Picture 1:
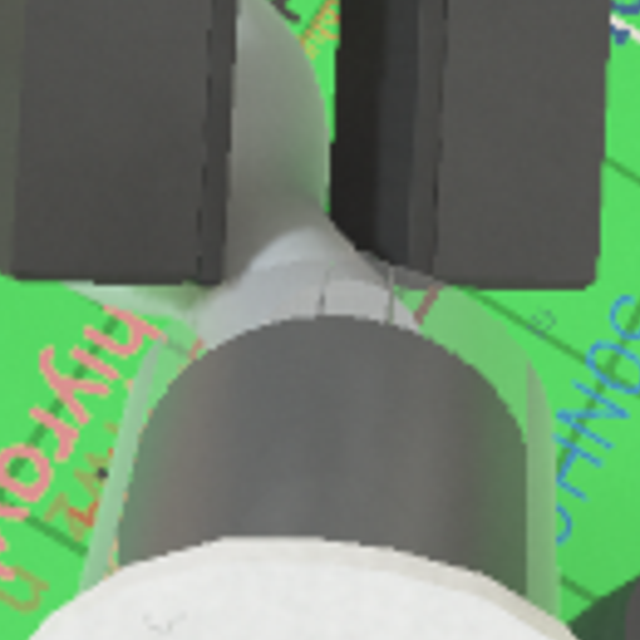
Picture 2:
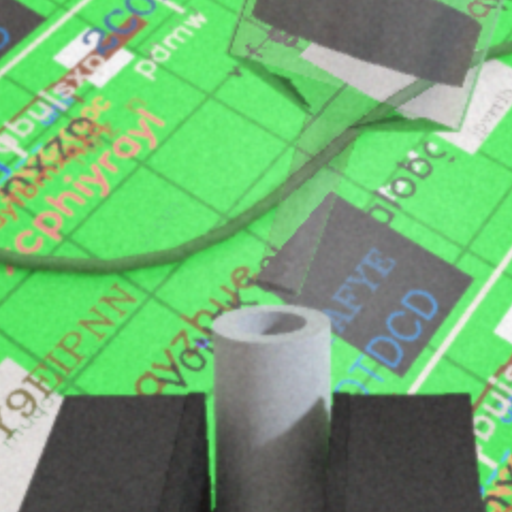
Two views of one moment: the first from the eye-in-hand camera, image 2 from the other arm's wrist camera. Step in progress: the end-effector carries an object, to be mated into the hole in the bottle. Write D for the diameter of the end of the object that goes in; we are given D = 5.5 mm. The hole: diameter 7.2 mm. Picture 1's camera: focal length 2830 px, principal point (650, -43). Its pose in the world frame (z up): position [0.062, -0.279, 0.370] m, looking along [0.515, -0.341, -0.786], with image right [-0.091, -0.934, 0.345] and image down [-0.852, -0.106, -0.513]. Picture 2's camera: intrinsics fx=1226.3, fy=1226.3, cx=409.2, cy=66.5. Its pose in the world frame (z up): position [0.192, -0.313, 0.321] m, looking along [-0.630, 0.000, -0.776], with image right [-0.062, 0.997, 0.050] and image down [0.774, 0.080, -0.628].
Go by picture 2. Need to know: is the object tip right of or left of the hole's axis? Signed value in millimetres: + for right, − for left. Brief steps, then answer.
Tip at (277, 287), hole at (271, 322)
Gap along the axis ≈ 6.1 mm
Pushed straight in, it lands at (277, 349)
Its miss has a component of 5.6 px right
Scale that way ≈ 10.21 px/mm
Offset = 5.6 / 10.21 = 0.5 mm
Answer: 0.5
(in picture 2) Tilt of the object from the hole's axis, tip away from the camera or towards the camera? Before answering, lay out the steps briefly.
If it were straight, the object would be seen about 73° from end-on
It's seen about 82° from end-on
Its rear end leans 82 - 73 = 9° away from the camera, so its tip points towards the camera
Answer: Towards
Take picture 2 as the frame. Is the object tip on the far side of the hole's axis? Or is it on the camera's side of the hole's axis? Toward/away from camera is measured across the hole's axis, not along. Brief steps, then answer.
Picture 2: tip at (277, 287), hole at (271, 322)
Picture 1: tip at (358, 282), hole at (334, 367)
Let g be the gap along the axis, d the offset away from picture 2's camera, and s the offset to the right in picture 2
s ≈ 0.6 mm
In picture 2 it looks 3.3 mm out along the axis: 0.95 g + 0.32 d = 3.3
In picture 1 it looks 4.3 mm across the axis (right is positive): -0.6 d - 0.8 s = 4.3
Solving: g = 6.2 mm, d = -8.0 mm
Answer: Camera's side
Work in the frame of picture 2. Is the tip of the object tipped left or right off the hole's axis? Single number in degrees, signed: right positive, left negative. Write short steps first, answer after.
Tip at (277, 287)
20 mm back along its center line: (344, 87)
If it were straight, that would be at (275, 78)
The difference has a component of 70.4 px right
At about 10.62 px/mm, that's 70.4 / 10.62 = 6.6 mm
Its rear end leans asin(6.6 / 20) = 19° that way, so its tip points left
Answer: -19
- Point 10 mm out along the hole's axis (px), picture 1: (380, 426)
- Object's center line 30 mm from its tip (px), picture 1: (326, 558)
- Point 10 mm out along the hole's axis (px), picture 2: (270, 226)
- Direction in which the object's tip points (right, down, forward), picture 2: [-0.32, 0.95, -0.07]
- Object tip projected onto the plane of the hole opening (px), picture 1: (330, 250)
